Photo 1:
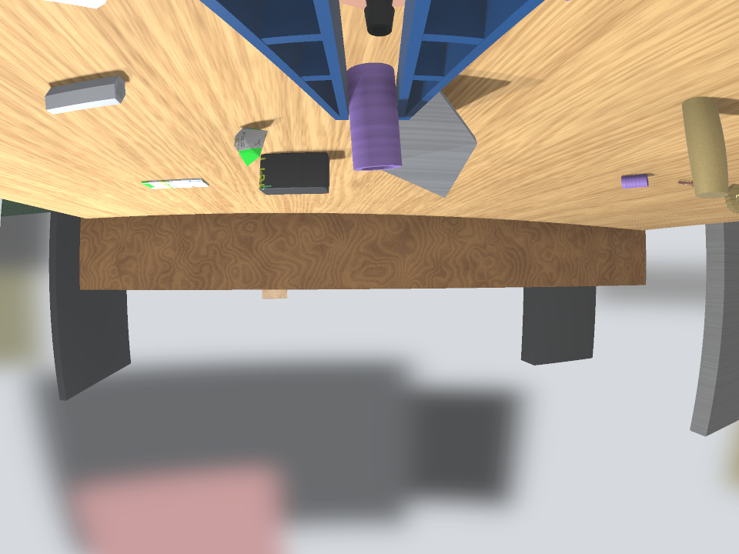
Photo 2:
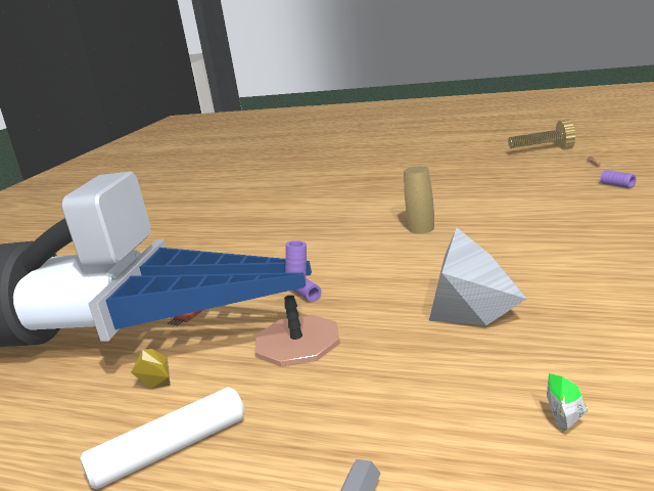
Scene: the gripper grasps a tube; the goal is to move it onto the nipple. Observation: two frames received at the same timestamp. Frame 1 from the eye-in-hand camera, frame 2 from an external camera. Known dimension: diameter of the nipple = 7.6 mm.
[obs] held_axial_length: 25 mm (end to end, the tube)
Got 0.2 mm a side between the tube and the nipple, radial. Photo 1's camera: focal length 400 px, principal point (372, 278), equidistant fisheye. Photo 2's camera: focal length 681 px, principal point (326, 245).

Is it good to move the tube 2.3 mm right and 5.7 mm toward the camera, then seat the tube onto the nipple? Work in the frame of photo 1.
Not yet. Tilt the tube's rear end 4 degrees left and 9 degrees toward the camera, pivoting on its leading end. Then make that move, and slide it straight on.
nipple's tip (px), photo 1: (379, 30)
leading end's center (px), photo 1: (370, 70)
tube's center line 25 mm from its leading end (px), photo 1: (377, 167)
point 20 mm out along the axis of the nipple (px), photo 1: (380, 101)
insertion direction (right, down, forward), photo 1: [0.00, -1.00, -0.02]
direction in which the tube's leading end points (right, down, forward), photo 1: [-0.07, -0.98, -0.18]
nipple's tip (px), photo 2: (289, 297)
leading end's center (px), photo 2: (295, 285)
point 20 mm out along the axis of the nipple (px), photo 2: (283, 266)
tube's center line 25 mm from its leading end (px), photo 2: (296, 244)
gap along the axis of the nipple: 8.5 mm
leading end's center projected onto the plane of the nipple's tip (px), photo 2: (297, 298)
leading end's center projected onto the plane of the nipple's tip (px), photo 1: (370, 42)
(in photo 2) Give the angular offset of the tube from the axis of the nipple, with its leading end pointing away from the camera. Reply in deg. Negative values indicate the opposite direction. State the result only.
-1
